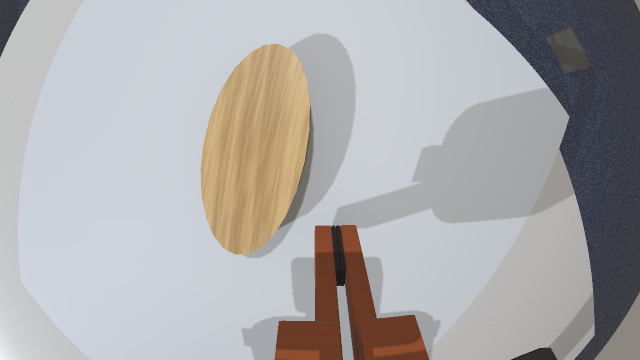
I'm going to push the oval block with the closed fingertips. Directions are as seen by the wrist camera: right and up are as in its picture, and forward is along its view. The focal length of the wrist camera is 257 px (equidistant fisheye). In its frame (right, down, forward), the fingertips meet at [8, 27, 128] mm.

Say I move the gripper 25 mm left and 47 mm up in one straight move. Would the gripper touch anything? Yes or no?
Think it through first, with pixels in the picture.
Path of the gripper's tip: [335, 233] to [286, 141]
Height above the table: 9 mm to 3 mm
After 21 mm, a finger hits the oval block at [295, 190].
Answer: Yes

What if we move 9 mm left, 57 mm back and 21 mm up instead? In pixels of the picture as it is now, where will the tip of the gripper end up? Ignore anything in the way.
[314, 200]

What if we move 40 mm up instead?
[335, 153]

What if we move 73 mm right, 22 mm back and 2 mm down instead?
[484, 240]
